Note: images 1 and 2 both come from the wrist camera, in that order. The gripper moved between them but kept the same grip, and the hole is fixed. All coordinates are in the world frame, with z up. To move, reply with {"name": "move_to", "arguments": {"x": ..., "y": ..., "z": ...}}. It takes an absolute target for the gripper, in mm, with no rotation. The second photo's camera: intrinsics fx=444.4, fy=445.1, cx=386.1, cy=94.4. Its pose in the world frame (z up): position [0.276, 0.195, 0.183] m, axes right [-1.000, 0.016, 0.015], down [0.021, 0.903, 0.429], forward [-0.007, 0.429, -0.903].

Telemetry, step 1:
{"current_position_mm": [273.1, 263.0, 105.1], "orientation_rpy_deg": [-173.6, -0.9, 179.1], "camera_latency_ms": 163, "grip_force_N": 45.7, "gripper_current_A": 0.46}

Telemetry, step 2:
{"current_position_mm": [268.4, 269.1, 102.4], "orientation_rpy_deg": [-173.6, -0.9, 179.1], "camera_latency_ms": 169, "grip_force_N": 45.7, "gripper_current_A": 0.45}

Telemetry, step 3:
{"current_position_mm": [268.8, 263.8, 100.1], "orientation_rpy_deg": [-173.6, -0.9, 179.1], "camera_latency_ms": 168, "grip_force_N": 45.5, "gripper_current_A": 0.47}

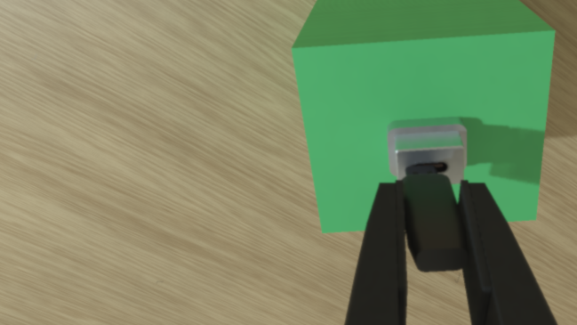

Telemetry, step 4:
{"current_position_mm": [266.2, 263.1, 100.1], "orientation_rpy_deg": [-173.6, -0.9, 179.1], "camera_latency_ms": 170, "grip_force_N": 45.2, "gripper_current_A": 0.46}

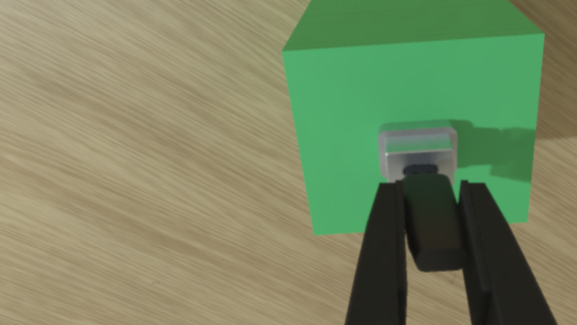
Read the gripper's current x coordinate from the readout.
266.2
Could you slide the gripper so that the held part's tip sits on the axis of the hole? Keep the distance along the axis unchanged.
{"name": "move_to", "arguments": {"x": 266.2, "y": 263.8, "z": 100.1}}
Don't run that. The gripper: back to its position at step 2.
{"name": "move_to", "arguments": {"x": 268.4, "y": 269.1, "z": 102.4}}
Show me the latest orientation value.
[-173.6, -0.9, 179.1]
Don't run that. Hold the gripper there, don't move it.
{"name": "move_to", "arguments": {"x": 266.2, "y": 263.1, "z": 100.1}}
